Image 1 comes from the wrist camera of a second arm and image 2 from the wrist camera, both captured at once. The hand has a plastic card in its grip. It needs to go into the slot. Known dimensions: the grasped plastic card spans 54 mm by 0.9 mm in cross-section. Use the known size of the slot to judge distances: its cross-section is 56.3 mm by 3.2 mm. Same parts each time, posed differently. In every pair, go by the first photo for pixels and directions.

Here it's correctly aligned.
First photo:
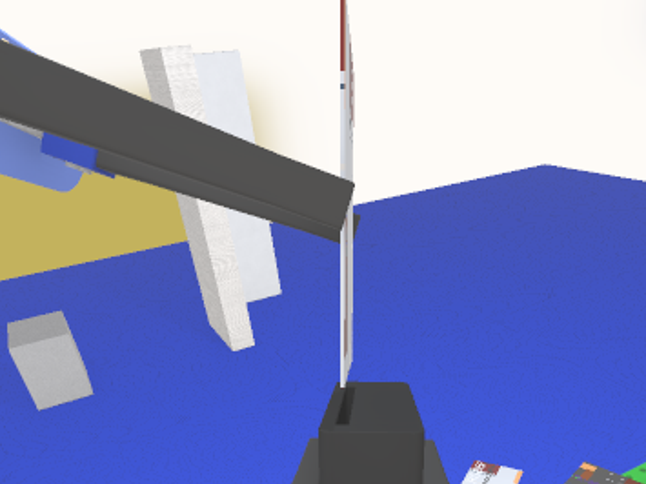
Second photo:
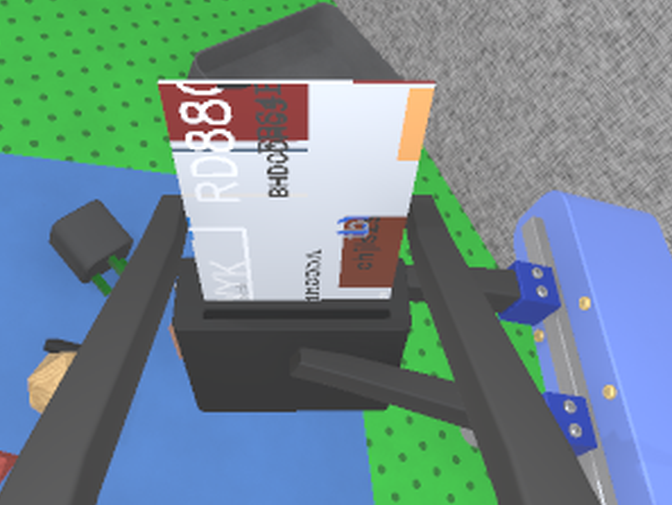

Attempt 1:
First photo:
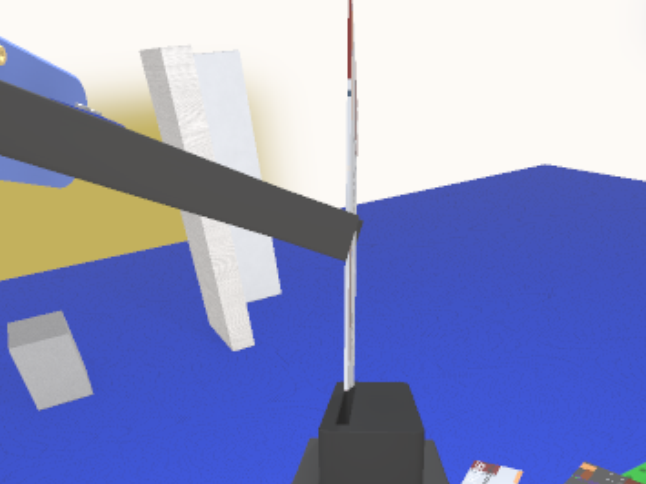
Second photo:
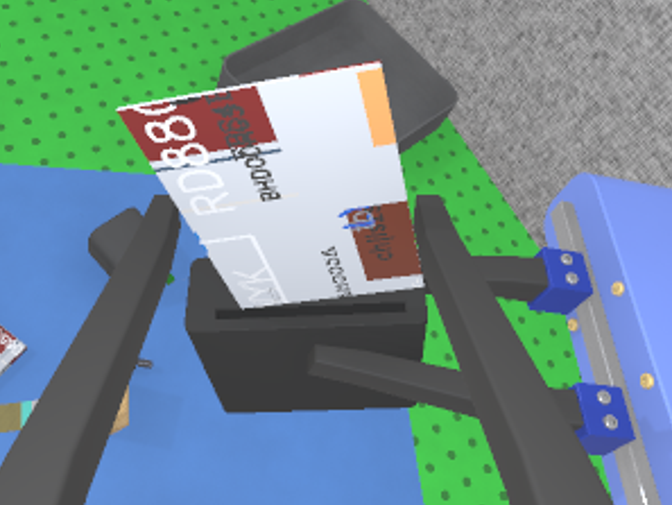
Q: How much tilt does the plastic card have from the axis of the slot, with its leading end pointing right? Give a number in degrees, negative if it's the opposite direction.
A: -0.5
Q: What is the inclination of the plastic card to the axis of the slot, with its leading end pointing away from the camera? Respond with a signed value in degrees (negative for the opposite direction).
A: -8.6
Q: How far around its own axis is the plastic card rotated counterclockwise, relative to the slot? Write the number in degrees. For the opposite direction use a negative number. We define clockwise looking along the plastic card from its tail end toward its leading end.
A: 0.2

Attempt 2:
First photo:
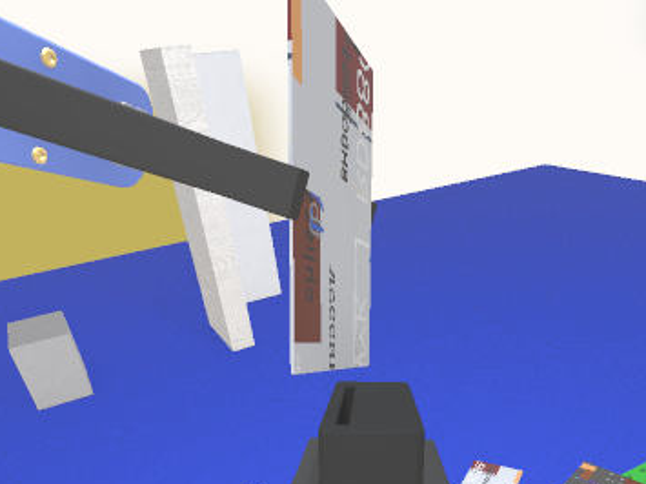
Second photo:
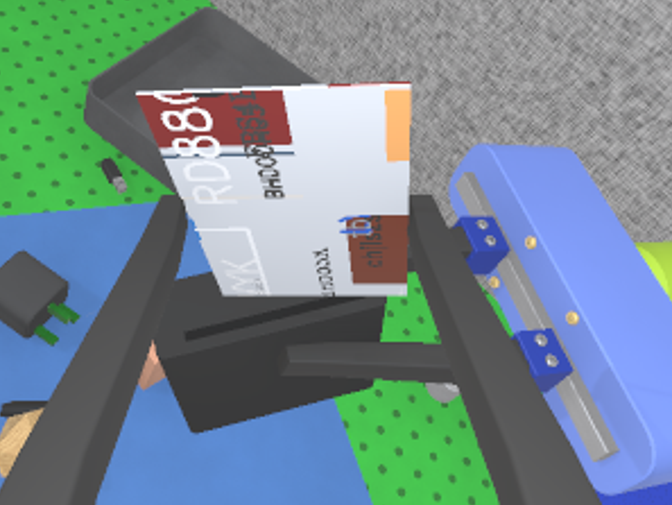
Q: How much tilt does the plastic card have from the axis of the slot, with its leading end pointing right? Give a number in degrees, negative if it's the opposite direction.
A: -0.3
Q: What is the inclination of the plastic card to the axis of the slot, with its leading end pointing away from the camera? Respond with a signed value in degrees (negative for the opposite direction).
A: -5.4
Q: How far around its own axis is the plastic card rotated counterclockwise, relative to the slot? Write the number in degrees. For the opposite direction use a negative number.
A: -18.0

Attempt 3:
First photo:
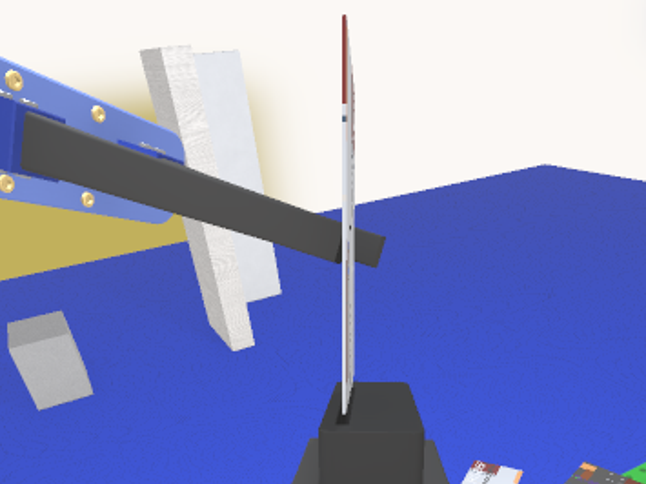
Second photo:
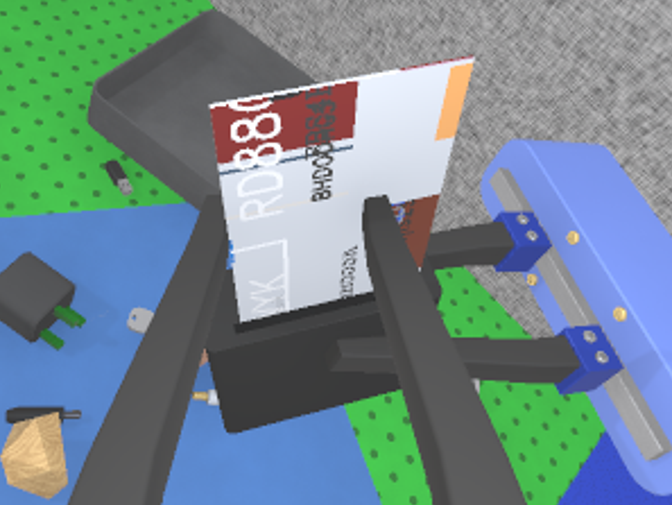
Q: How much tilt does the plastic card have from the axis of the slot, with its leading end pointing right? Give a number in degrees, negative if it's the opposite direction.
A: 0.0
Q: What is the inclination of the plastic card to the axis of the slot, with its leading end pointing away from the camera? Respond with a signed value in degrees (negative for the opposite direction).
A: 0.0
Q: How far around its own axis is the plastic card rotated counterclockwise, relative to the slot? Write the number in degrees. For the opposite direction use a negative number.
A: 0.0
